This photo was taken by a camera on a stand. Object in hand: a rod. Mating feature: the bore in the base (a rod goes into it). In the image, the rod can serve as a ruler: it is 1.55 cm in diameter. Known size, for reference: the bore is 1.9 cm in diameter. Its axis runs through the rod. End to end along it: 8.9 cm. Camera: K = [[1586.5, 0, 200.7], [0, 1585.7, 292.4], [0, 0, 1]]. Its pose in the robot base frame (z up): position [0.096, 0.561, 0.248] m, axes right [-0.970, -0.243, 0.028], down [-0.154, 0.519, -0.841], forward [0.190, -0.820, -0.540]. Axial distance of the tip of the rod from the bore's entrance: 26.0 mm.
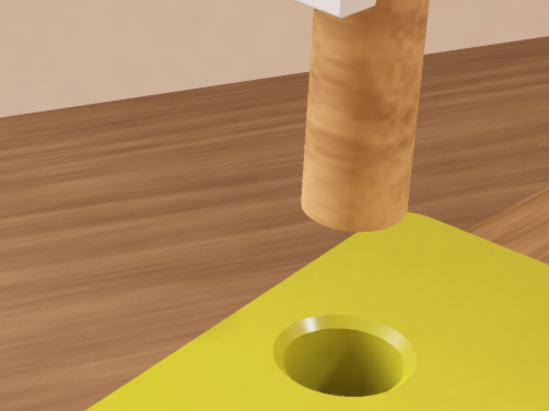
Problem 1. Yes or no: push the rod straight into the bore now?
Yes. It's lined up and straight, so slide it straight in.

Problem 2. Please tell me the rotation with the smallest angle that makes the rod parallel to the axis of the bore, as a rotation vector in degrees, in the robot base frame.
[0, 0, 0]

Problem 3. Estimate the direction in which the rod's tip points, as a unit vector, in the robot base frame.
[0.00, -0.01, -1.00]

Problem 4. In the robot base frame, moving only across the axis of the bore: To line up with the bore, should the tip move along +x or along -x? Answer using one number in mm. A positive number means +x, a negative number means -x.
-1

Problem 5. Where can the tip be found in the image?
(354, 204)

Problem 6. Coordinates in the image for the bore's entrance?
(344, 354)

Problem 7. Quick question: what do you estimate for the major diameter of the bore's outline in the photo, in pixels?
123

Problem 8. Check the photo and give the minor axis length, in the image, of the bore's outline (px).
69

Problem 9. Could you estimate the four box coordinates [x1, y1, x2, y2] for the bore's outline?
[283, 320, 405, 390]

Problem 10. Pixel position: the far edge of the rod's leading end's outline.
(356, 179)

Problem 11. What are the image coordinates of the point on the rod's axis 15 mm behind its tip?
(361, 112)

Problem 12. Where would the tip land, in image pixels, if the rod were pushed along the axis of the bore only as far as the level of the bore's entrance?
(340, 351)

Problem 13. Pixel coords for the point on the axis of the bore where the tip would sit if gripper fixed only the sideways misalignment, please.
(358, 207)
